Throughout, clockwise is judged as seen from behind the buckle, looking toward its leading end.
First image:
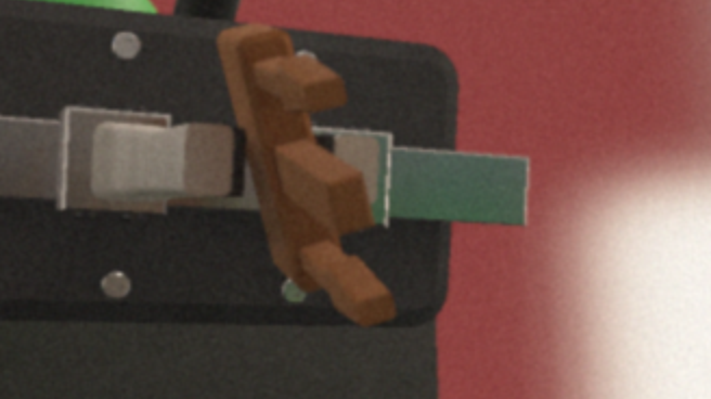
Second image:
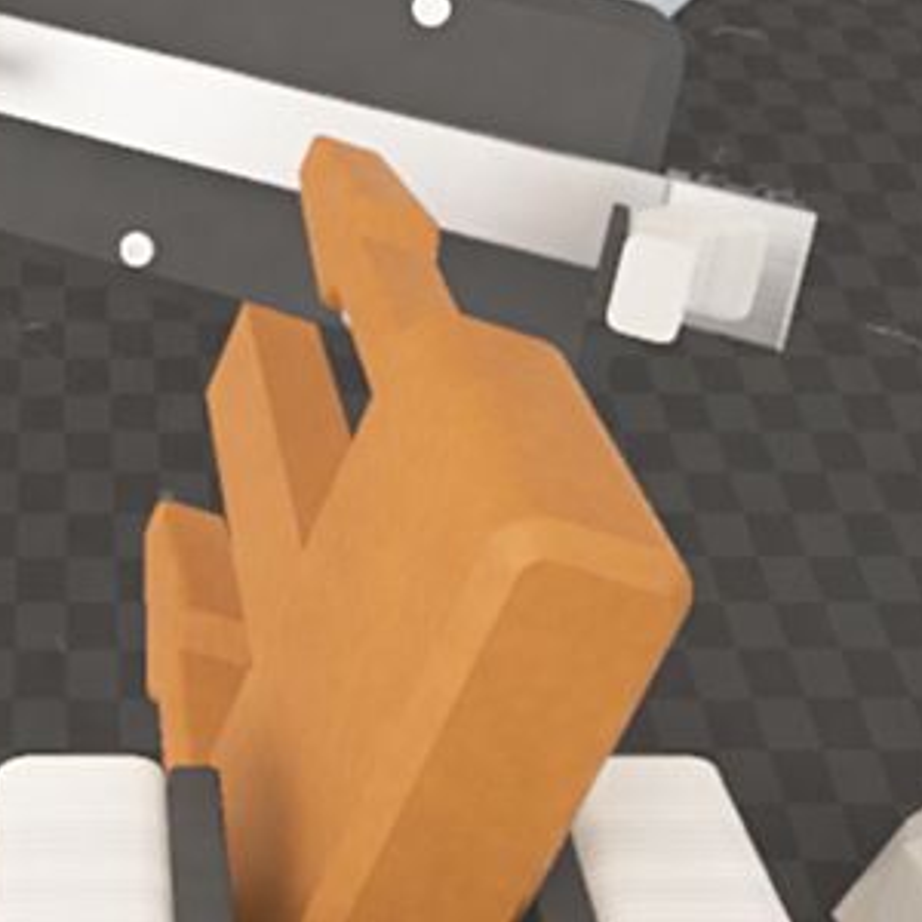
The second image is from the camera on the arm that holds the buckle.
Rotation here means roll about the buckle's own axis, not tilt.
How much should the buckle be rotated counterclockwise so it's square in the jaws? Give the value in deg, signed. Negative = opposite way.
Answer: +19
